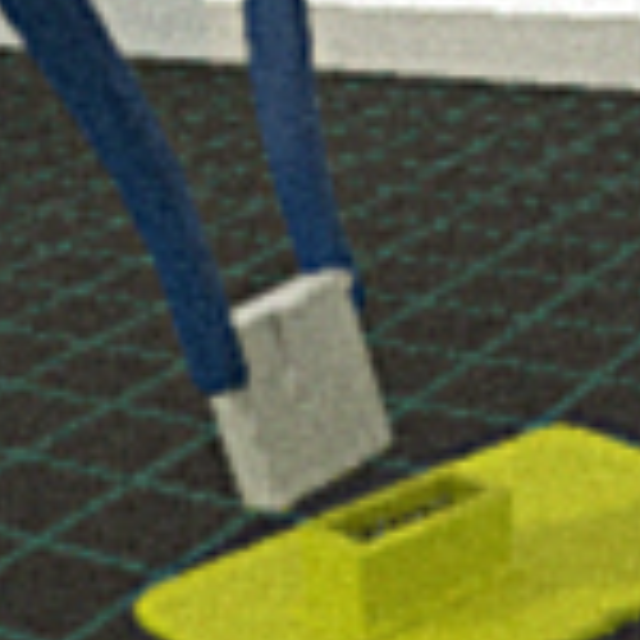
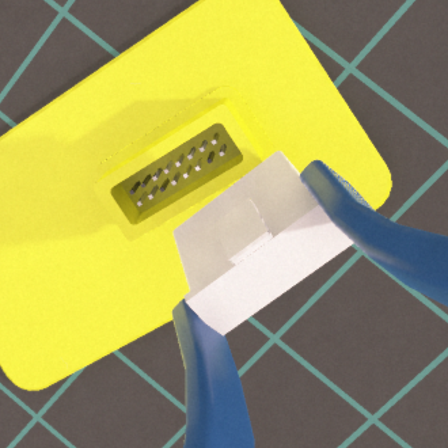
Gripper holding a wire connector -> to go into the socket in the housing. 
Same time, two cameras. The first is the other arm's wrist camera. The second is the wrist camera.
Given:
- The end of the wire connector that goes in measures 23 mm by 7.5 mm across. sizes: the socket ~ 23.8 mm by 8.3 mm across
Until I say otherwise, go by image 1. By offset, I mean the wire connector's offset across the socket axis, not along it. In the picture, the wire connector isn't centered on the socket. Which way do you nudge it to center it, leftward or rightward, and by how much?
Rightward, 11.5 mm

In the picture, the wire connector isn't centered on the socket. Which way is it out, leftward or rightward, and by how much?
Leftward, 11.5 mm

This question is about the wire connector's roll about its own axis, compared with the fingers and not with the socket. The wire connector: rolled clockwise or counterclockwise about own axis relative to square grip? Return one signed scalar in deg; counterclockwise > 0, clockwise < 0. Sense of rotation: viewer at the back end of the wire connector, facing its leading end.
-11

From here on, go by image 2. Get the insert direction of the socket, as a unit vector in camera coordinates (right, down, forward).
[0.28, -0.21, 0.94]

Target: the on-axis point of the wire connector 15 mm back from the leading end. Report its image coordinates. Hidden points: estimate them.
(255, 242)

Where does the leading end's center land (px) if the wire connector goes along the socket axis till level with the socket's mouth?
(237, 200)

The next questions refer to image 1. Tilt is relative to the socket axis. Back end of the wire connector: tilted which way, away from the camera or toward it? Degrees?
Away from the camera, 7°

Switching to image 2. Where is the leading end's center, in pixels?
(237, 206)

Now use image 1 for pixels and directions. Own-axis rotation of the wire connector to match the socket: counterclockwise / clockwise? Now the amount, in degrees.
6 degrees clockwise

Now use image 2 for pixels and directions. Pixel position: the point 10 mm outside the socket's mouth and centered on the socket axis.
(168, 187)

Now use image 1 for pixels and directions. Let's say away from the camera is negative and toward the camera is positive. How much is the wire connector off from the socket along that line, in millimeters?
-3.0 mm

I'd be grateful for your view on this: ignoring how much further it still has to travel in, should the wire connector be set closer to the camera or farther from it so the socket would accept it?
closer

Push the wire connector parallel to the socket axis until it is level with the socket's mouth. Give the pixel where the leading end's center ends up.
(322, 501)

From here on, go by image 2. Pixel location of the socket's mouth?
(175, 175)

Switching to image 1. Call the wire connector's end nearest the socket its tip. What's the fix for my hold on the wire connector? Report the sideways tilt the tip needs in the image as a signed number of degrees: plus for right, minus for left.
-14°

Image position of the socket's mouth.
(406, 507)

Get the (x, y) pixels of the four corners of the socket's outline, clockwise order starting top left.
(320, 525), (449, 472), (491, 490), (361, 545)

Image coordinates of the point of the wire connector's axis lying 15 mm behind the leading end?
(289, 372)

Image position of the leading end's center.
(321, 474)
